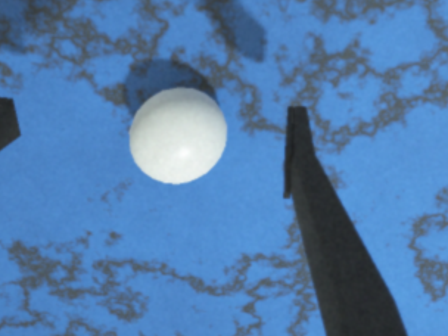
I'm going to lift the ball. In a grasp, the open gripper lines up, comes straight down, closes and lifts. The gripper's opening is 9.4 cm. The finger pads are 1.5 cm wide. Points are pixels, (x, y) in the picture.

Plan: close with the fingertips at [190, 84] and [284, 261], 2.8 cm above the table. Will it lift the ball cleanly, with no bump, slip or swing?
No.
